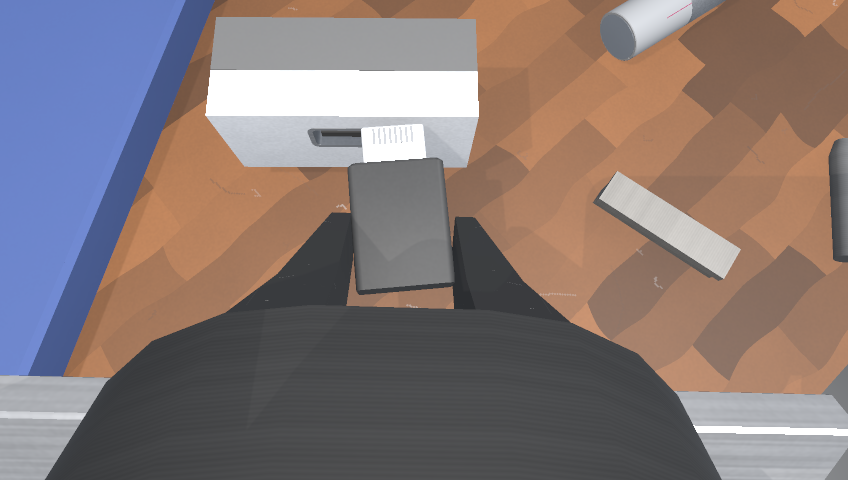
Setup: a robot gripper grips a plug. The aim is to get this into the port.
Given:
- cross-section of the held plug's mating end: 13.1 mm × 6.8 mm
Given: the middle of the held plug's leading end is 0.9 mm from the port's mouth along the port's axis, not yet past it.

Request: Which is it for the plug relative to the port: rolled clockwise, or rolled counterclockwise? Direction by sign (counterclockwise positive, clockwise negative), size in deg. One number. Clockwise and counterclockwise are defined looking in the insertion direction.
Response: -2
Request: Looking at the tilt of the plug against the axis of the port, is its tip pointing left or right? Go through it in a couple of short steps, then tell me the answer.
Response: Tip at (392, 131)
30 mm back along its center line: (404, 269)
If it were straight, that would be at (390, 268)
The difference has a component of 14.3 px right
At about 4.95 px/mm, that's 14.3 / 4.95 = 2.9 mm
Its back end leans asin(2.9 / 30) = 6° that way, so its tip points left
Final answer: left
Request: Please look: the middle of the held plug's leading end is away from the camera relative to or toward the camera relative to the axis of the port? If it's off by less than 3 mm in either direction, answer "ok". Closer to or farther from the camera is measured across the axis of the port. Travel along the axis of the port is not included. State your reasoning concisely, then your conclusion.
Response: Tip at (392, 131), port at (345, 137)
Gap along the axis ≈ 0.9 mm
Pushed straight in, it lands at (392, 127)
Its miss has a component of 12.6 px toward the camera
Scale that way ≈ 2.05 px/mm
Offset = 12.6 / 2.05 = 6.1 mm
Final answer: toward
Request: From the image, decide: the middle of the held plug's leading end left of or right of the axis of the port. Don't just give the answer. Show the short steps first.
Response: Tip at (392, 131), port at (345, 137)
Gap along the axis ≈ 0.9 mm
Pushed straight in, it lands at (392, 127)
Its miss has a component of 46.7 px right
Scale that way ≈ 4.59 px/mm
Offset = 46.7 / 4.59 = 10.2 mm
Final answer: right
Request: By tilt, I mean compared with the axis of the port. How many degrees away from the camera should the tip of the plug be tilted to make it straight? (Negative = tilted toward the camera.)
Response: 4°
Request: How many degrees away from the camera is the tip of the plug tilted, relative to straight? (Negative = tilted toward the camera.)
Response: -4°
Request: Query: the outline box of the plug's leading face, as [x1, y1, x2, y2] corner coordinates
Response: [360, 123, 423, 139]
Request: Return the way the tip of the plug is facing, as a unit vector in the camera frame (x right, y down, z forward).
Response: [-0.09, -0.98, 0.19]
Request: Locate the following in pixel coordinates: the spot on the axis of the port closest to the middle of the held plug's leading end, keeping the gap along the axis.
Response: (345, 141)
